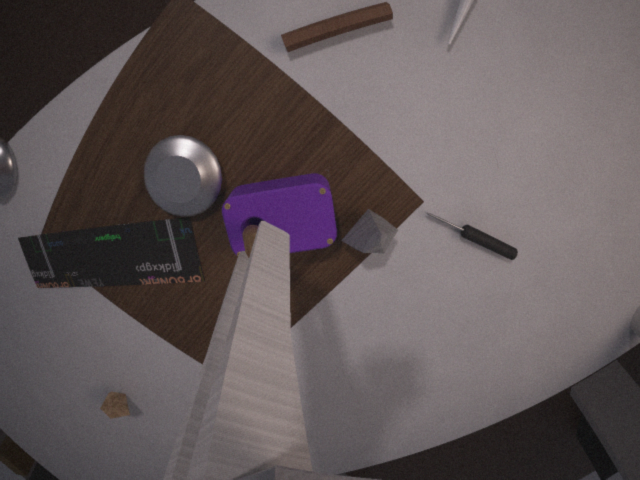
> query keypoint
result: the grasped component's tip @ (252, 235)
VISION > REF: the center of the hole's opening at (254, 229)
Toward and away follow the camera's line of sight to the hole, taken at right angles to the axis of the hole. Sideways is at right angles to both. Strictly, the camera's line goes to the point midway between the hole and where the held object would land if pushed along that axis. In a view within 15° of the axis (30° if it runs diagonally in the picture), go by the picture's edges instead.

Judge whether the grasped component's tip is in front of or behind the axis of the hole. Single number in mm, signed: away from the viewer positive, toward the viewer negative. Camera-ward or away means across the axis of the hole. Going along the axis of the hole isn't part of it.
-0.1
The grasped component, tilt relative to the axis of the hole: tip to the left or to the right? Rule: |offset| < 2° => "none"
left
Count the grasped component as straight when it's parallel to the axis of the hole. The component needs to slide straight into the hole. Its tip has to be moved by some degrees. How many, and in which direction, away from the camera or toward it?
22 degrees, toward the camera.
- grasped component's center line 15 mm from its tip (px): (253, 236)
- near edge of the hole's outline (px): (258, 218)
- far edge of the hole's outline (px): (251, 240)
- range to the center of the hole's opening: 24.1 cm
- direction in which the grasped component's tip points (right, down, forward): [-0.23, -0.08, 0.97]
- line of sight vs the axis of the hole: 24°
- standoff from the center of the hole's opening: 9.5 mm
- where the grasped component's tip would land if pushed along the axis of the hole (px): (254, 229)
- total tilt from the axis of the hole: 23°
